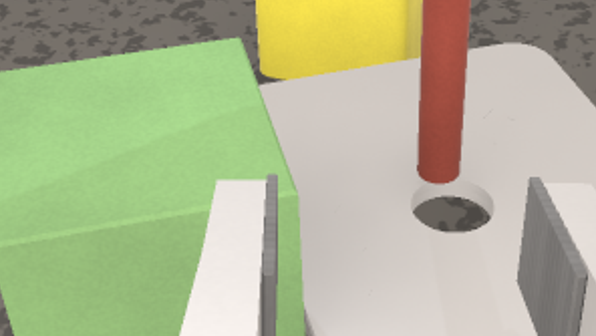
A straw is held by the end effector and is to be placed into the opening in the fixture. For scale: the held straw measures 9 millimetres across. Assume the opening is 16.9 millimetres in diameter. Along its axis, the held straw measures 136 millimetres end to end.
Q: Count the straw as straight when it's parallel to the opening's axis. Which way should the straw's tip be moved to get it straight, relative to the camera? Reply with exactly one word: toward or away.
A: toward
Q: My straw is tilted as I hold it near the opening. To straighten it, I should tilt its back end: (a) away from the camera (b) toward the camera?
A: a
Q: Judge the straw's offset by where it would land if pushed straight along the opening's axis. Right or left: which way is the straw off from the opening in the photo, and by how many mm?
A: Left, 3.3 mm
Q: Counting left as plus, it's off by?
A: 3.3 mm
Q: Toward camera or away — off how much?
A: 10.4 mm away from the camera.
